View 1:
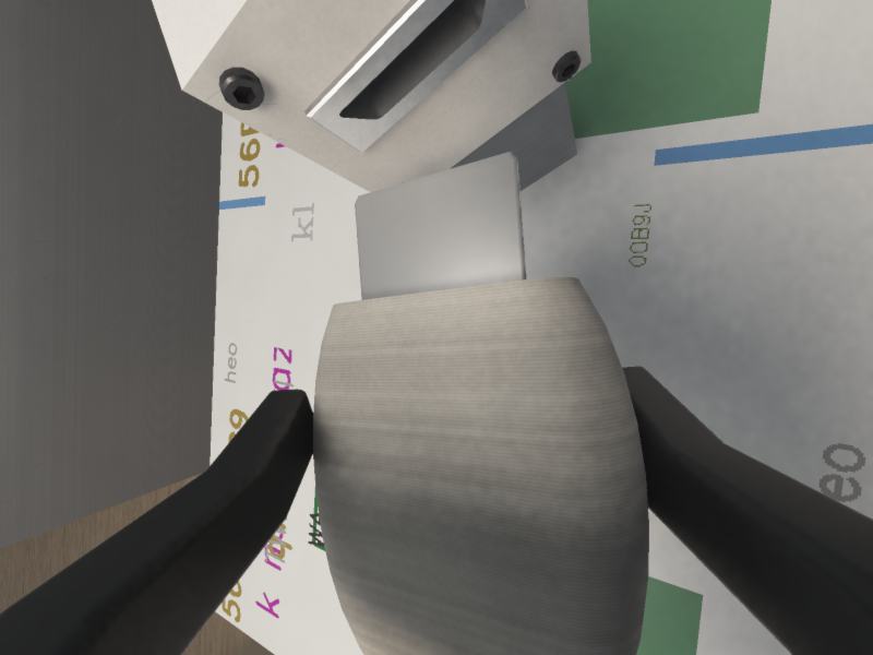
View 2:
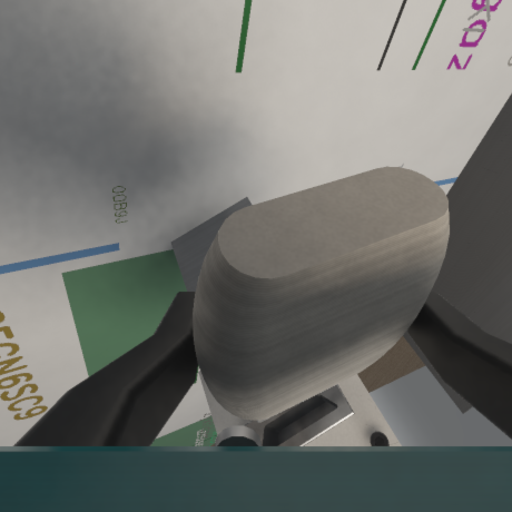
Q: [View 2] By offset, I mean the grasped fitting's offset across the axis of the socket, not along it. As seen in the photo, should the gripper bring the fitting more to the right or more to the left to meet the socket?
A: It should bring it more to the left.

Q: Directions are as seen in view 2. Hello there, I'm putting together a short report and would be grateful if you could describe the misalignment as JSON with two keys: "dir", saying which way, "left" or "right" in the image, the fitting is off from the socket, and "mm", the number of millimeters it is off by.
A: {"dir": "right", "mm": 4.8}

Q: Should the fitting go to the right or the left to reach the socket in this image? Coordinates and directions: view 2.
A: The left

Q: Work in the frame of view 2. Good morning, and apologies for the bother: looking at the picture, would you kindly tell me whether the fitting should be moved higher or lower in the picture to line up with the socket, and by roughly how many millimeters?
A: Lower, by 5.5 mm

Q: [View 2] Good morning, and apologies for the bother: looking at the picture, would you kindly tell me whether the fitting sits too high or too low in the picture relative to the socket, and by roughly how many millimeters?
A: Too high, by 5.5 mm

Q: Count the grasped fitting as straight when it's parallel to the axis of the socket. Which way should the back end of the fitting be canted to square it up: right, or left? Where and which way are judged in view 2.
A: It should be canted left.

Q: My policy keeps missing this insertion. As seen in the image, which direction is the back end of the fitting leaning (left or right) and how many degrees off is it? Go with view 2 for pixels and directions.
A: Right, 19.2 degrees

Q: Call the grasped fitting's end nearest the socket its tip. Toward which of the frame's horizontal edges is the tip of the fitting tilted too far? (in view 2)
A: Toward the bottom edge
